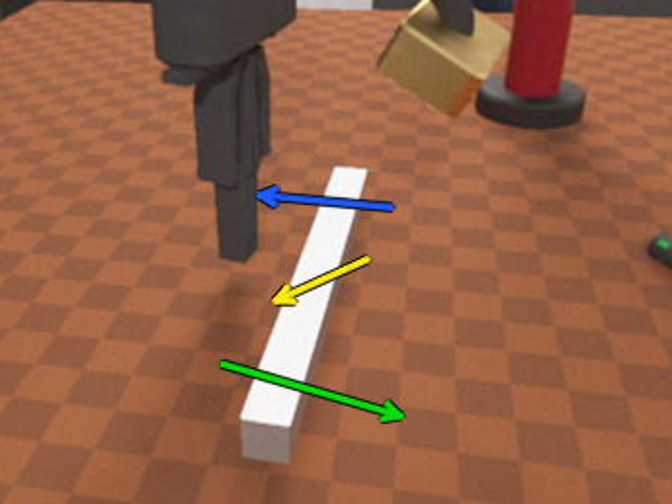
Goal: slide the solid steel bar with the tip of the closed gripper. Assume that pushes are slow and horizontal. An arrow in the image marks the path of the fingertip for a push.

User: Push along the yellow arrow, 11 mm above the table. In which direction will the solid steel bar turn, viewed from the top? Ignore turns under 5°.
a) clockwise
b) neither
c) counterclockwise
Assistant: b
